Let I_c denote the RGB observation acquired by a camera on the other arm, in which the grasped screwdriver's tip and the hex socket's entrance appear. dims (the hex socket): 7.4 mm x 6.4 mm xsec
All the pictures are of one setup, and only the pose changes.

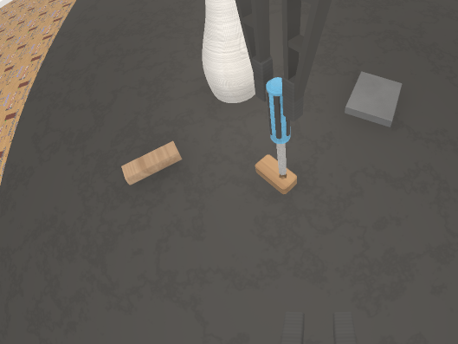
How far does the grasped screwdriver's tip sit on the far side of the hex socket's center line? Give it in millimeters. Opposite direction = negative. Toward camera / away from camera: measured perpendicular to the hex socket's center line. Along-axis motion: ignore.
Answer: 0
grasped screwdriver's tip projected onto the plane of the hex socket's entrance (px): (282, 175)
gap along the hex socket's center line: 5 mm

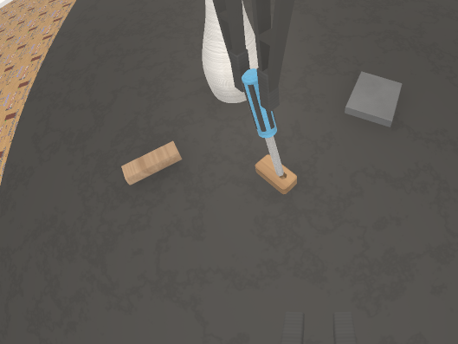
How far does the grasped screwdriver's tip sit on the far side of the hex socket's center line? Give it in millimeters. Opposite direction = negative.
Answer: 0
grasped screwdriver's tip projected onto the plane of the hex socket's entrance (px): (280, 175)
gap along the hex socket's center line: 4 mm

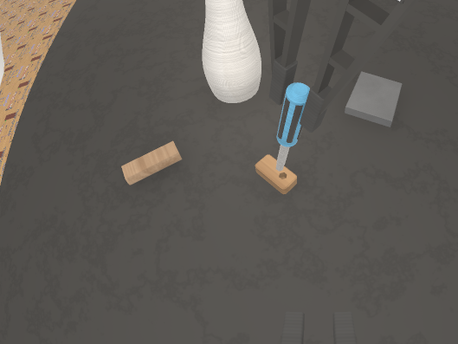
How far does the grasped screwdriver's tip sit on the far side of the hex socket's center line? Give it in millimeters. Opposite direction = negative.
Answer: -3
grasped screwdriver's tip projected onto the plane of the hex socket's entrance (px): (280, 178)
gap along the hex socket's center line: 18 mm

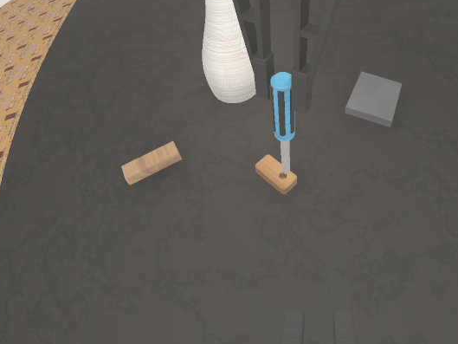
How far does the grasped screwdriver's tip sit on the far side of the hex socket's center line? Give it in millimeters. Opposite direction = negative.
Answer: -3
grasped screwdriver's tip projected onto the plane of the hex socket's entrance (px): (286, 178)
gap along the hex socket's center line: 12 mm
